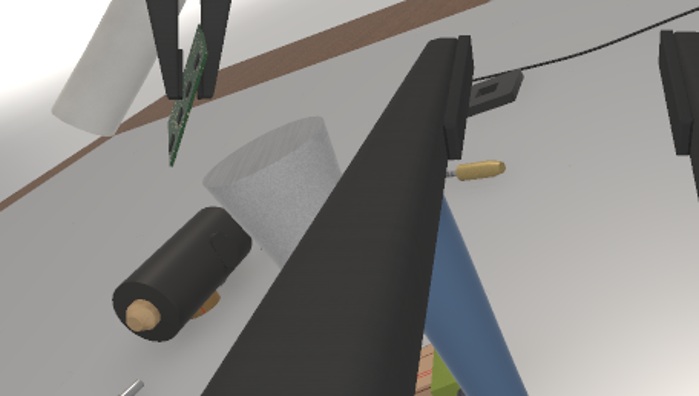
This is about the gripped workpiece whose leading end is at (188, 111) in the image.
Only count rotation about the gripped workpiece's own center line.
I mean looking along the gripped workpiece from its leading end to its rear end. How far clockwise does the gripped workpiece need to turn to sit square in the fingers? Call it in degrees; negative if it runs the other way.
-15.4
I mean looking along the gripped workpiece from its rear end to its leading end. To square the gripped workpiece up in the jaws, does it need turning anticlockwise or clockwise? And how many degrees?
Clockwise, 15.4 degrees
